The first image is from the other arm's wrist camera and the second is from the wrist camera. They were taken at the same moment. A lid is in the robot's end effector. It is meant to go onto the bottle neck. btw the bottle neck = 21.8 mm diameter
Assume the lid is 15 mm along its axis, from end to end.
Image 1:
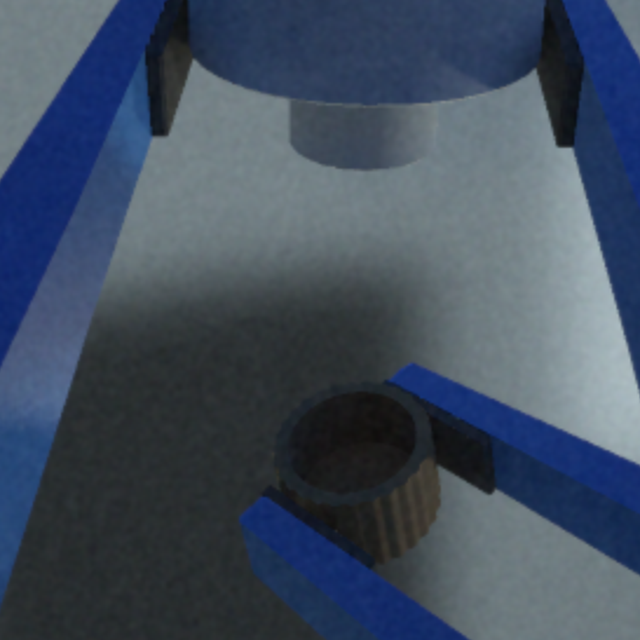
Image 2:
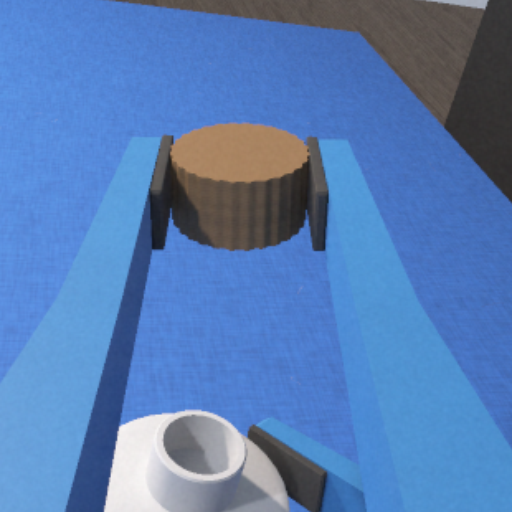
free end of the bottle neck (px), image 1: (362, 141)
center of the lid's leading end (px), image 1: (352, 439)
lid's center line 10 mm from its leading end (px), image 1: (360, 481)
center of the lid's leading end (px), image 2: (239, 214)
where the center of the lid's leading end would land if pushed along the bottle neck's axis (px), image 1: (360, 125)
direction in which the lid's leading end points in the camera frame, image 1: [-0.14, -0.89, -0.43]
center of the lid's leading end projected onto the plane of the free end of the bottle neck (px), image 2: (183, 424)
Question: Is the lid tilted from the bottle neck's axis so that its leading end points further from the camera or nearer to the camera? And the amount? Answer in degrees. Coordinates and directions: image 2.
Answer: further, 3 deg
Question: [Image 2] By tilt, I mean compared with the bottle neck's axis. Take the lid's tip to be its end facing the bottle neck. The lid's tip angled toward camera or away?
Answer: away
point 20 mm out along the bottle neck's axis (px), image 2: (220, 376)
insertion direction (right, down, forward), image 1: [0.03, -0.95, -0.30]
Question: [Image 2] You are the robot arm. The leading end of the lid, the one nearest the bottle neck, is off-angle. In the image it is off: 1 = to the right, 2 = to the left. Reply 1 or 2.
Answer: 1
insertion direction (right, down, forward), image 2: [-0.23, 0.88, 0.41]
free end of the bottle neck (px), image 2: (201, 443)
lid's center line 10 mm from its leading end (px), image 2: (239, 171)
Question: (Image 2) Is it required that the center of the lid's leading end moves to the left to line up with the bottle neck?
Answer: no
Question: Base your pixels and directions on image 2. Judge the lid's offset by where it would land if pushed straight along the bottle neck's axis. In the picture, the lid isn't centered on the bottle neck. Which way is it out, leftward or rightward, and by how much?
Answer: Leftward, 5.2 mm
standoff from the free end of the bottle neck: 57.7 mm
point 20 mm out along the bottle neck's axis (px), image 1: (359, 261)
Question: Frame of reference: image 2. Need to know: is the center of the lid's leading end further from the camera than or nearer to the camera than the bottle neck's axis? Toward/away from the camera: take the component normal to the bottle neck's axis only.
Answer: further
